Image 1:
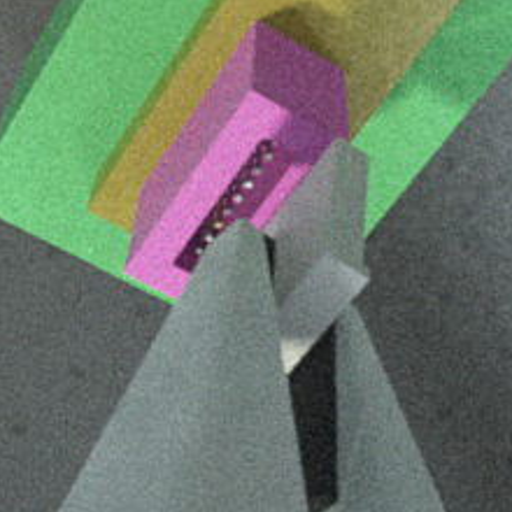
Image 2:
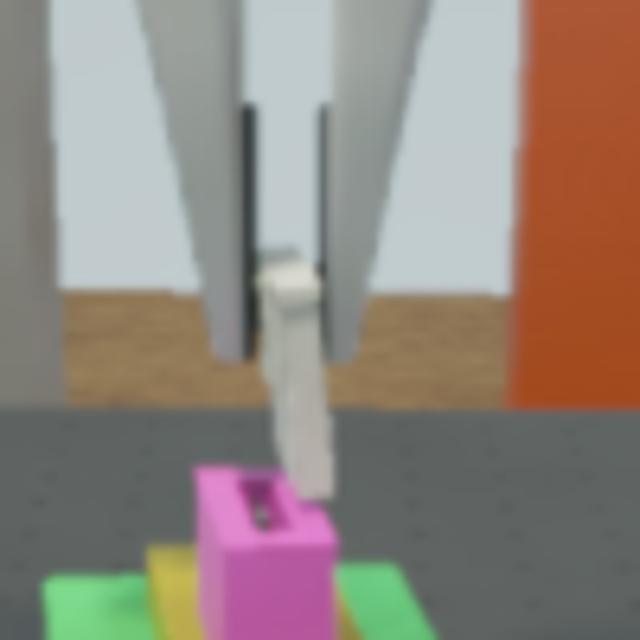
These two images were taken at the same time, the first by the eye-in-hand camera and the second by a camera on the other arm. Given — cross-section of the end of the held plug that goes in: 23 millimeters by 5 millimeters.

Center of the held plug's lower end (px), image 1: [302, 209]
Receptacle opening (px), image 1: [232, 211]
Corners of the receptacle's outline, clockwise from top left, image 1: [263, 136], [298, 156], [204, 281], [170, 264]
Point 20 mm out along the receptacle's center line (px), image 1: [225, 304]
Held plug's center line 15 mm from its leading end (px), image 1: [292, 273]
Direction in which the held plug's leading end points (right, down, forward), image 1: [0.11, -0.49, 0.87]
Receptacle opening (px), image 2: [263, 505]
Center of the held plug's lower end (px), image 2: [305, 472]
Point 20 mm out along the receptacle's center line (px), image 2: [263, 359]
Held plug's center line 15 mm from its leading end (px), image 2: [295, 366]
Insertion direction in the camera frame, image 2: [-0.02, 0.92, 0.39]
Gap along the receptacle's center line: 2.3 mm
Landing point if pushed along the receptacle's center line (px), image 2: [305, 489]
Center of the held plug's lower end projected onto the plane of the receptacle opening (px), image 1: [302, 199]
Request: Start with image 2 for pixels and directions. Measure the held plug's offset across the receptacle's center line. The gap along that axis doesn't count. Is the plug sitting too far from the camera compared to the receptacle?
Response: Yes
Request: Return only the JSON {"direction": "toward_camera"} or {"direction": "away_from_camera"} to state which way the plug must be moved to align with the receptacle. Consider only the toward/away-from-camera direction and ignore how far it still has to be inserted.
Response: {"direction": "toward_camera"}
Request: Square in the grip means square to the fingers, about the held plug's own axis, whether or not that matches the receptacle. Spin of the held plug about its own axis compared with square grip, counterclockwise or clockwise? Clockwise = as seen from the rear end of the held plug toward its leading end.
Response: Counterclockwise
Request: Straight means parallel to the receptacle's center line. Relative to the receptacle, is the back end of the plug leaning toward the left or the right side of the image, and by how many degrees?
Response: Toward the left side, 5 degrees
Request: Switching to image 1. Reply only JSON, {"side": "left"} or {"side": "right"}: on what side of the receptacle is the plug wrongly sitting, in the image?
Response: {"side": "right"}
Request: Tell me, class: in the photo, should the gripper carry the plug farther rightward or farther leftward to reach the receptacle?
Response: It should carry it farther leftward.
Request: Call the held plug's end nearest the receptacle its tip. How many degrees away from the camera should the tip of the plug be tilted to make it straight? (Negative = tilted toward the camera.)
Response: -2°
